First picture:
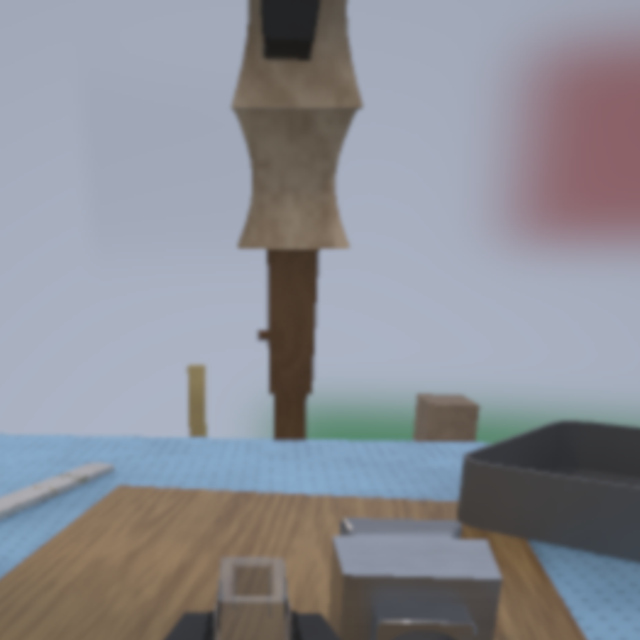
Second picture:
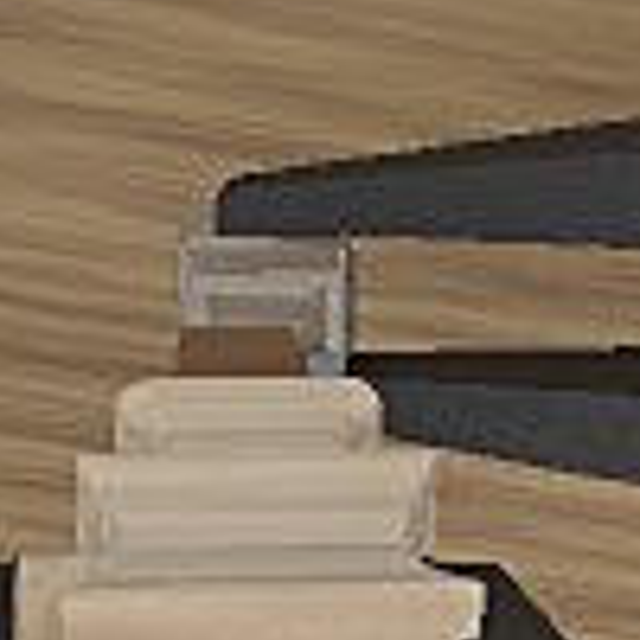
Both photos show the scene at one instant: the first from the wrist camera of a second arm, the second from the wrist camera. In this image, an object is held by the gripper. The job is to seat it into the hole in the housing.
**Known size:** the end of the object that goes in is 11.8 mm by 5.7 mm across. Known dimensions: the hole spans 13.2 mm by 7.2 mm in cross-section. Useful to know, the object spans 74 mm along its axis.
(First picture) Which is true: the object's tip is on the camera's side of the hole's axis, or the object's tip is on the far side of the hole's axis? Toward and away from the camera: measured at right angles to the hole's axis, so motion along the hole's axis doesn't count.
far side
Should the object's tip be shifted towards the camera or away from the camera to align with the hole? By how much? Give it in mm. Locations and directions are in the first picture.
towards, 3.9 mm
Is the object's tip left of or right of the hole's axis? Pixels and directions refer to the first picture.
right
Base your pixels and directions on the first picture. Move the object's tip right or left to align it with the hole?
left
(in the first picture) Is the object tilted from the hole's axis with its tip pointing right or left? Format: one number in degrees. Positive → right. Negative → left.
0.6
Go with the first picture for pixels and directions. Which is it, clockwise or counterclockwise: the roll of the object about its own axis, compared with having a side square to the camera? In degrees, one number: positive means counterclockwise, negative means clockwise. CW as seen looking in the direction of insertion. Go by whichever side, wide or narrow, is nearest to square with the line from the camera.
1.8
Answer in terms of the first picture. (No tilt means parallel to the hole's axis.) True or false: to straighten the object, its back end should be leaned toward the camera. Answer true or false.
false
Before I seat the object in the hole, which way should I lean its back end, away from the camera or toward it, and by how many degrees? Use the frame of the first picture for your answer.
Away from the camera, by 2.0 degrees.
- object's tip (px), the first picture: (288, 431)
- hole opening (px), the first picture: (252, 578)
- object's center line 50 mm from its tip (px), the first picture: (293, 110)
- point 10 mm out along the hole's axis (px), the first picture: (252, 531)
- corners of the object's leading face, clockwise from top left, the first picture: (273, 422), (302, 422), (305, 441), (274, 441)
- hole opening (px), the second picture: (267, 326)
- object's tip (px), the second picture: (236, 351)
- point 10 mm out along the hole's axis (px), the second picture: (268, 353)
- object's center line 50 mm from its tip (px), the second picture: (257, 552)
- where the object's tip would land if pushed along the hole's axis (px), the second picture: (236, 274)
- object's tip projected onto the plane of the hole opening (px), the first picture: (285, 570)
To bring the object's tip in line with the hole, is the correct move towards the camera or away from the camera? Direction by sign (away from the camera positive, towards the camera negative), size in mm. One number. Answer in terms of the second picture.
6.6
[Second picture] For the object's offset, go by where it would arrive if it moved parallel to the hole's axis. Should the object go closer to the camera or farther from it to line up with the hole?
Farther
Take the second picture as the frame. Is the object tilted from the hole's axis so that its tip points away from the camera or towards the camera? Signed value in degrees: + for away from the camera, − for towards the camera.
-0.7
